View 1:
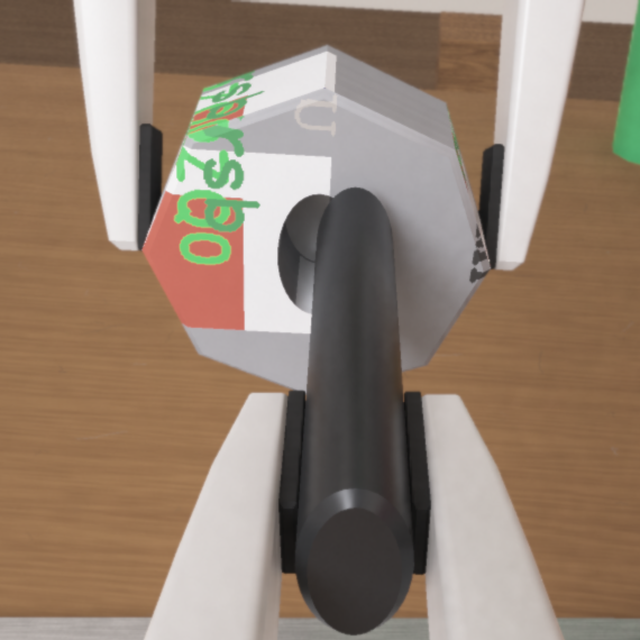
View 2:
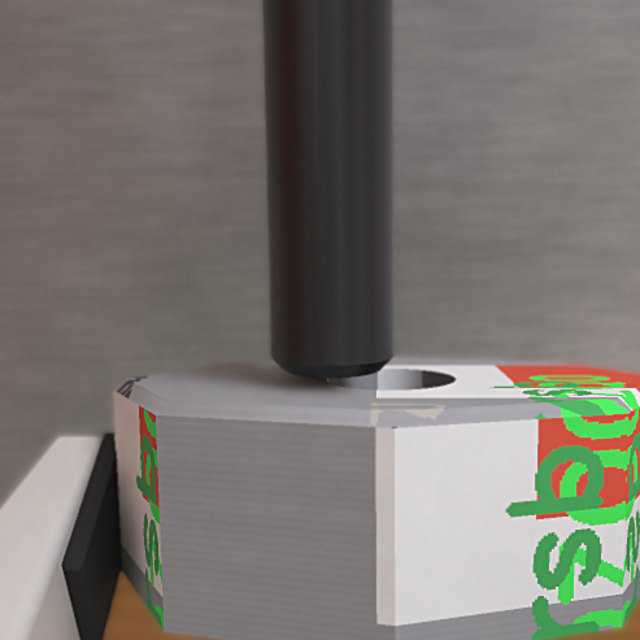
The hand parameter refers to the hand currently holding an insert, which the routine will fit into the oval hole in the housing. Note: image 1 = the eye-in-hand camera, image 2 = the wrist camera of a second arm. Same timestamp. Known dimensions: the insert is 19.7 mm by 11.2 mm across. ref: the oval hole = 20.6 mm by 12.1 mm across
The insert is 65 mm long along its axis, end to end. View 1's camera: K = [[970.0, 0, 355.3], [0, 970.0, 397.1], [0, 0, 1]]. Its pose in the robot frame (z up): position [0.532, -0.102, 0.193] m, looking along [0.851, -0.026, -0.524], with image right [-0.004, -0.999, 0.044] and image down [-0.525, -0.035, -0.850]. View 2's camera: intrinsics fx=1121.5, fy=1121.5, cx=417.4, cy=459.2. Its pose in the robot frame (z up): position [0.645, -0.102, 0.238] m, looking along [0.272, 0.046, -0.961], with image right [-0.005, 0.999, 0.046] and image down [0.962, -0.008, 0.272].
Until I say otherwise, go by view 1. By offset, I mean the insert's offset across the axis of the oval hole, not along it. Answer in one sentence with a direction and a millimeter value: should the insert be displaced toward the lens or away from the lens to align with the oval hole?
It should be displaced 2.8 mm away from the lens.
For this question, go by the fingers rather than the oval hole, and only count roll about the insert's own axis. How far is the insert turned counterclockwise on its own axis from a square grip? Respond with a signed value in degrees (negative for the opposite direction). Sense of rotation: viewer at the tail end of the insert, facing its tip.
0
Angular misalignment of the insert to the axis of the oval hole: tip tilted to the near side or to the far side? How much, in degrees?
Far side, 1°
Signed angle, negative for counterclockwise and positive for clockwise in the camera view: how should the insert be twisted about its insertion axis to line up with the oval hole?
3°
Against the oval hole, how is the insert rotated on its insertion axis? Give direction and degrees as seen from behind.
Anticlockwise 3°
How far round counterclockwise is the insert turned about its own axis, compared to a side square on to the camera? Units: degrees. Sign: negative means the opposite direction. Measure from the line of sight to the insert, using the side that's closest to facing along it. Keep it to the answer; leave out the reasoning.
-1
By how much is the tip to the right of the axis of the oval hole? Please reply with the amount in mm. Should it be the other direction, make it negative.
5.4
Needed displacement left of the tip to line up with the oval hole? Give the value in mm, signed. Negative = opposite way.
5.4
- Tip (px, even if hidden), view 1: (354, 246)
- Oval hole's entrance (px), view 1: (317, 256)
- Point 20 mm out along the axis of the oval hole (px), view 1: (312, 331)
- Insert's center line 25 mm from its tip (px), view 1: (354, 340)
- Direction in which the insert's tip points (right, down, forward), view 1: [0.00, -0.60, 0.80]
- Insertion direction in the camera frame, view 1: [0.00, -0.61, 0.79]
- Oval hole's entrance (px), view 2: (391, 378)
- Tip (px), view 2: (332, 367)
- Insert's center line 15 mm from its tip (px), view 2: (330, 198)
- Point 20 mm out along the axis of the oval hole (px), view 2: (390, 158)
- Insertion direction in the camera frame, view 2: [0.00, 0.99, 0.17]
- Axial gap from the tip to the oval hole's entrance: 1.3 mm
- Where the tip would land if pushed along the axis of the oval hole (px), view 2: (332, 381)
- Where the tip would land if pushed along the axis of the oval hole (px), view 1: (354, 241)
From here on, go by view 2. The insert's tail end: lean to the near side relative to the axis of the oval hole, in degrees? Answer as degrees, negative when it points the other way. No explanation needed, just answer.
1
